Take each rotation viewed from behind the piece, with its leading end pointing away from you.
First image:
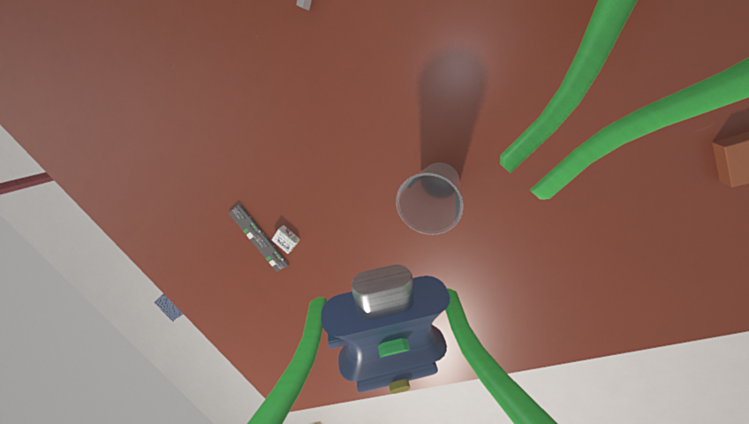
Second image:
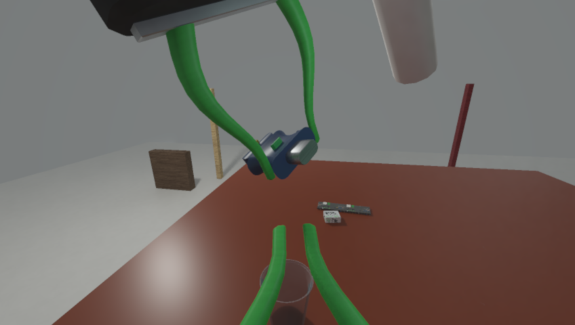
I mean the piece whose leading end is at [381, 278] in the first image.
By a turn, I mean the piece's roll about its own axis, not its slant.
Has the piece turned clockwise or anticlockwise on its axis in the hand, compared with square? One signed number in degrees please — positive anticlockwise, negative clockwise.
-8
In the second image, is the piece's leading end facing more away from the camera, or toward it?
toward
